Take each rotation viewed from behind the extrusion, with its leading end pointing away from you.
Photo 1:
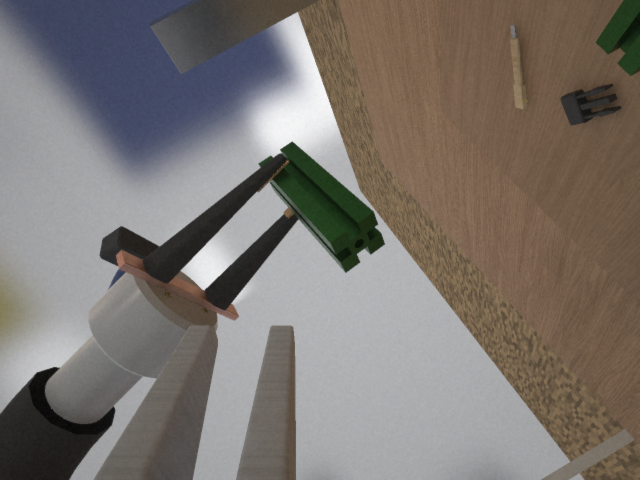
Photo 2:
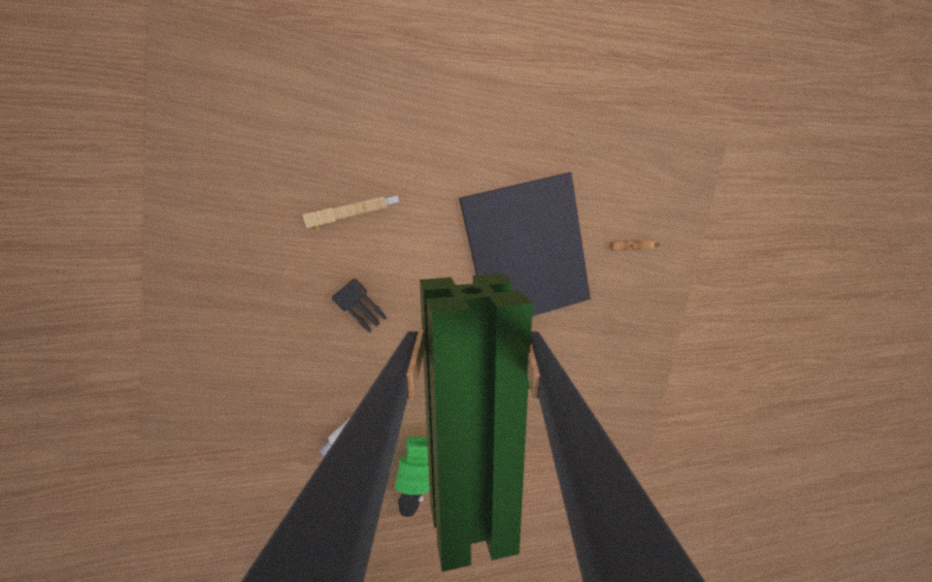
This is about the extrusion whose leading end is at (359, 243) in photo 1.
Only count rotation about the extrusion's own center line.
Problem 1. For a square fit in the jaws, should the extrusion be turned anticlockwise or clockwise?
clockwise
